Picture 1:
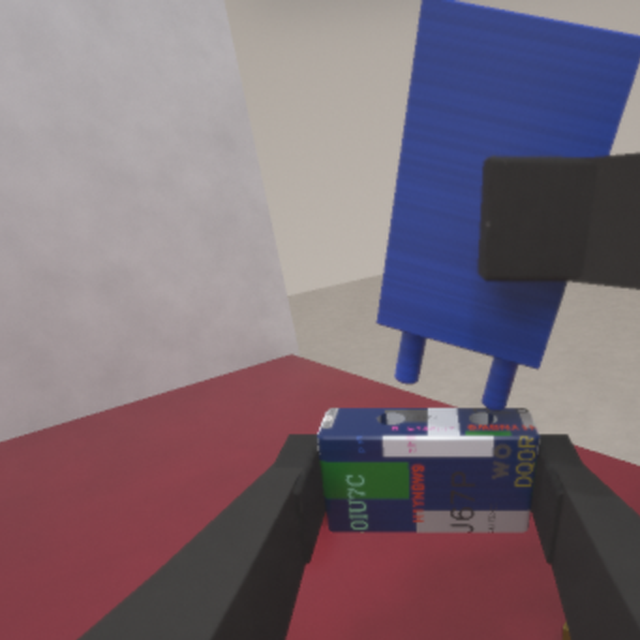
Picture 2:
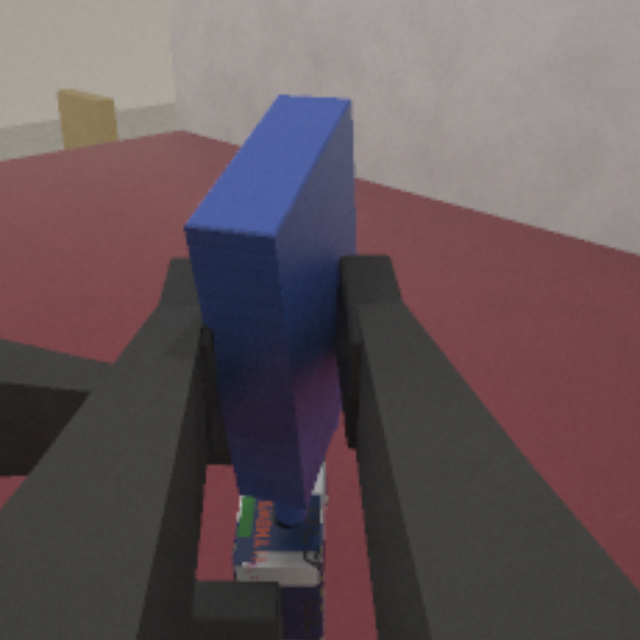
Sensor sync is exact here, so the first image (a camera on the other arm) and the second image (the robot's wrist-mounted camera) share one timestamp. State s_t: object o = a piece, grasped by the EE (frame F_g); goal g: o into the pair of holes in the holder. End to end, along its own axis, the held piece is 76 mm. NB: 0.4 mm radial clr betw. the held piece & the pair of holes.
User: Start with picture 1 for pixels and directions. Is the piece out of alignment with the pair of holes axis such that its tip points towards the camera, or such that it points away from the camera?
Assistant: away

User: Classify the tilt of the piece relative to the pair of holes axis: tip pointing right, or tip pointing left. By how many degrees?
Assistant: 11° left

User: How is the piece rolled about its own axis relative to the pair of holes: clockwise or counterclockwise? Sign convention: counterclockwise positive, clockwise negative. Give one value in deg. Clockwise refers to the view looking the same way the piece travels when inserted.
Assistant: -16

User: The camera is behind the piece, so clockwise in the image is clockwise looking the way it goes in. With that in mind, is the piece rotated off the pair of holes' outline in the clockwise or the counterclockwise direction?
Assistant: It's rotated off in the clockwise direction.

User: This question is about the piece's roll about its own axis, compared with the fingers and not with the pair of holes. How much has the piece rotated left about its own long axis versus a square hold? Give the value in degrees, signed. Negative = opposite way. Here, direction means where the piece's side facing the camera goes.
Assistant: 19

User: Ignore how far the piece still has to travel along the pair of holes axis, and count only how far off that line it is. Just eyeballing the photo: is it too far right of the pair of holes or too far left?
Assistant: It's too far right.

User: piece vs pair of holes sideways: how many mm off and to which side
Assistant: 3 mm, right

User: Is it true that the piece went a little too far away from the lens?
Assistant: Yes

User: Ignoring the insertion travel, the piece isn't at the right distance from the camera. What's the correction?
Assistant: Bring it closer to the camera.

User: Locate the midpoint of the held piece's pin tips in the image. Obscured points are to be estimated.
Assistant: (449, 392)

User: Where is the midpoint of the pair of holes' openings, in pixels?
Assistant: (436, 418)

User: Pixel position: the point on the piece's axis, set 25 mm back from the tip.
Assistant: (471, 297)

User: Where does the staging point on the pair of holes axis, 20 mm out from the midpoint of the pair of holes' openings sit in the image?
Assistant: (437, 343)

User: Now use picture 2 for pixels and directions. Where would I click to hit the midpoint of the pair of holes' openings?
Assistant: (290, 475)

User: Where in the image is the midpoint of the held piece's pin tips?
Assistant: (309, 467)

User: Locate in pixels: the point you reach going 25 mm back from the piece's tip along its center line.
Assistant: (300, 386)

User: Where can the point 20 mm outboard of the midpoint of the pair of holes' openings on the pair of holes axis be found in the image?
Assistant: (287, 402)

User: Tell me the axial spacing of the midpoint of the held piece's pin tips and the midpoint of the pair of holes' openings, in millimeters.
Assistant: 5

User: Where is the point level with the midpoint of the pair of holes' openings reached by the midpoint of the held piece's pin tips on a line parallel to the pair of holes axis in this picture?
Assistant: (309, 486)

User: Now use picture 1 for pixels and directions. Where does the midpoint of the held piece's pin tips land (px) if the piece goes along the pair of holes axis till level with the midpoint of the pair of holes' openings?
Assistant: (448, 411)

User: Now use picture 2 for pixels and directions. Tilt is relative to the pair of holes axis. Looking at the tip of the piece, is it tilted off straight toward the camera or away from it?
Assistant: Away

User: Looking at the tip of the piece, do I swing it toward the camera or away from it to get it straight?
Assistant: Toward
